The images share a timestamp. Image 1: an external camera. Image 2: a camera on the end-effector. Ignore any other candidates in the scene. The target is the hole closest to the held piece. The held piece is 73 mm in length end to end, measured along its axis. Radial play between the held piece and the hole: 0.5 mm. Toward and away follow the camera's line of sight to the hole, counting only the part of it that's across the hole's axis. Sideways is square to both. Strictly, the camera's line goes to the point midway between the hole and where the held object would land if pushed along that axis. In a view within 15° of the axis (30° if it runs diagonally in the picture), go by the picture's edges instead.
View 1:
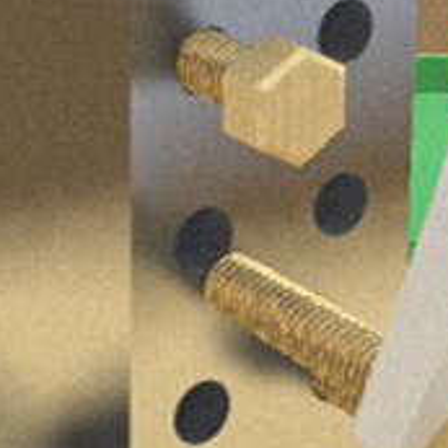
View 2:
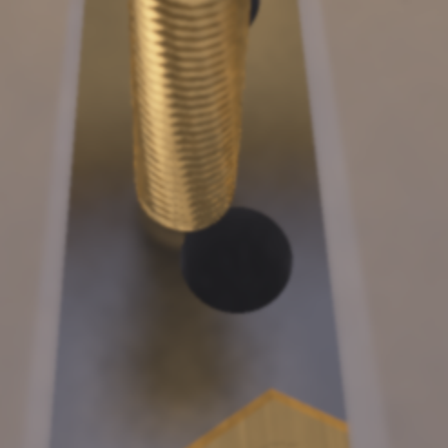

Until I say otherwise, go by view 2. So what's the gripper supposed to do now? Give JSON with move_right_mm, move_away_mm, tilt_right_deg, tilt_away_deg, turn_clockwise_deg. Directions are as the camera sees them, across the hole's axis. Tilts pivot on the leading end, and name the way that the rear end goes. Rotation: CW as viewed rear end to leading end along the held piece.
{"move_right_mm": 6.3, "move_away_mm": -8.2, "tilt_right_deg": 0, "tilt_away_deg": 0, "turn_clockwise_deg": 0}
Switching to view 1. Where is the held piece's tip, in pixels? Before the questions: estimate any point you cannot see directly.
(230, 282)
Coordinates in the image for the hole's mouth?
(203, 240)
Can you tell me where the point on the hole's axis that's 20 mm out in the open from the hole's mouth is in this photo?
(269, 279)
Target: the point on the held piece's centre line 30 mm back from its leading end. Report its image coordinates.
(331, 344)
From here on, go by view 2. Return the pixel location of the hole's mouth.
(236, 259)
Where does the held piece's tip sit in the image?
(185, 185)
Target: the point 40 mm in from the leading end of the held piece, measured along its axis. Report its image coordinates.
(188, 21)
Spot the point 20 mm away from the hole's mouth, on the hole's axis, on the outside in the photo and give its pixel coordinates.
(242, 189)
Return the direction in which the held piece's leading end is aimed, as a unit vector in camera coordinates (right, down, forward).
[0.00, 0.54, 0.84]
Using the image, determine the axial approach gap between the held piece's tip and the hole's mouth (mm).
1 mm
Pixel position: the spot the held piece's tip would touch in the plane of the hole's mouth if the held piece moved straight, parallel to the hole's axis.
(185, 190)
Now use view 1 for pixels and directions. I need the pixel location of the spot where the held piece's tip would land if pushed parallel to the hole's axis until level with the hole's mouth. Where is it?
(225, 279)
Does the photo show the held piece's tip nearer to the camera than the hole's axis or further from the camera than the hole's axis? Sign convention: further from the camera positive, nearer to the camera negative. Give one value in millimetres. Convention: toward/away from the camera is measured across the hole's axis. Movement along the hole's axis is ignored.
10
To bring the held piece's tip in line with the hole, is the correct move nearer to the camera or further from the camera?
Nearer
